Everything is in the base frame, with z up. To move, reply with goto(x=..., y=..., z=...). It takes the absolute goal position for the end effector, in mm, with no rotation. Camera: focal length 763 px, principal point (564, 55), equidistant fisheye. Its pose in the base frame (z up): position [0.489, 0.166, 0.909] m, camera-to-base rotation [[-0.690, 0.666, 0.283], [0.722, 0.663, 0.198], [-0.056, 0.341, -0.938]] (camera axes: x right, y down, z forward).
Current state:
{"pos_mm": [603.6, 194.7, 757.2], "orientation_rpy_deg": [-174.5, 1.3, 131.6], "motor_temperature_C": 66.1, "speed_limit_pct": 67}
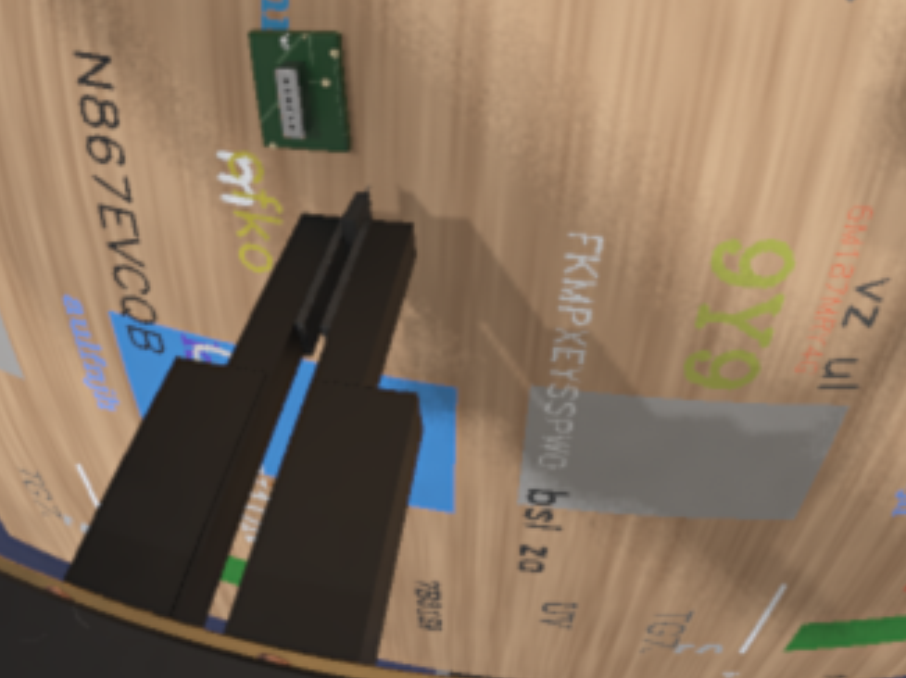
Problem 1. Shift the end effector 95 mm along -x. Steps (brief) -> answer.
Now at [603.6, 194.7, 757.2]
Move by [-95.0, 0.0, 0.0]
x: 603.6 - 95.0 = 508.6
y: 194.7 + 0.0 = 194.7
z: 757.2 + 0.0 = 757.2
Answer: goto(x=508.6, y=194.7, z=757.2)
